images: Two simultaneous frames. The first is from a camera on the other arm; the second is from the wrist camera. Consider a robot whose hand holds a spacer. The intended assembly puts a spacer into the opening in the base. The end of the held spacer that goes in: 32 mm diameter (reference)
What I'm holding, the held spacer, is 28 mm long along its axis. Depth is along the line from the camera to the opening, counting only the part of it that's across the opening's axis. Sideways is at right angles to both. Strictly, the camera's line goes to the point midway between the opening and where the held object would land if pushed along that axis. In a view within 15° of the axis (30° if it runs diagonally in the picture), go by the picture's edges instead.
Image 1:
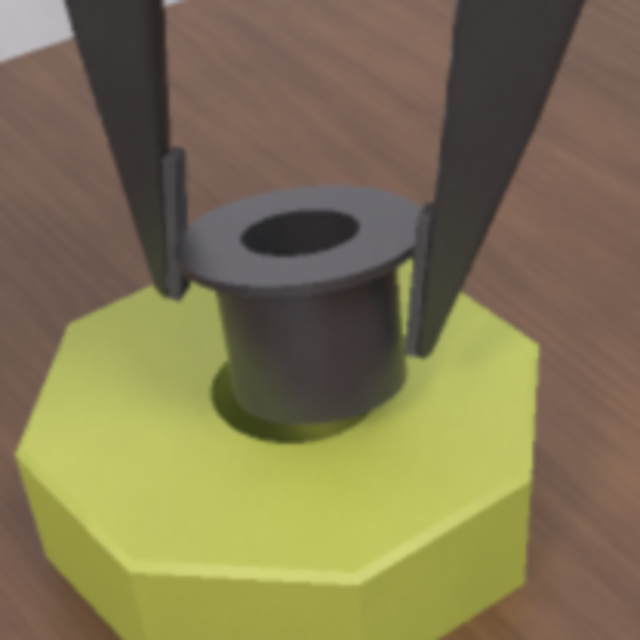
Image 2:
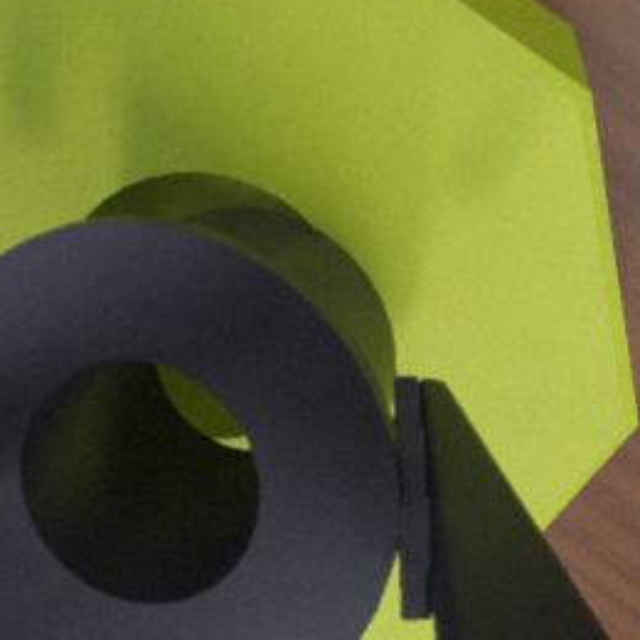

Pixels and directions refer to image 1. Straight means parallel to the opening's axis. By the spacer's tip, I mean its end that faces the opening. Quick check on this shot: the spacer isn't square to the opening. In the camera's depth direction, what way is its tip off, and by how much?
Toward the camera, 12°
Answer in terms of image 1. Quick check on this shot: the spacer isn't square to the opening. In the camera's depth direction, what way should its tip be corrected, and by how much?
Away from the camera, 12°
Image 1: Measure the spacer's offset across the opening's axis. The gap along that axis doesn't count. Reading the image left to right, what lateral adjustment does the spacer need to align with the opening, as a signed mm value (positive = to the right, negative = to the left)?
-4.5 mm
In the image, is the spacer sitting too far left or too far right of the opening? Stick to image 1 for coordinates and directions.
Right
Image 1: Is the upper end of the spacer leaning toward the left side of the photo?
Yes
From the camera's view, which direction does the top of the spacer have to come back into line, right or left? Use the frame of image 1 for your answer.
Right
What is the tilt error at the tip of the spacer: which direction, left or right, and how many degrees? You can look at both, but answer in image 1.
Right, 3°
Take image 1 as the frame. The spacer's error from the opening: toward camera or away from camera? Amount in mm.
Toward camera, 4.5 mm.
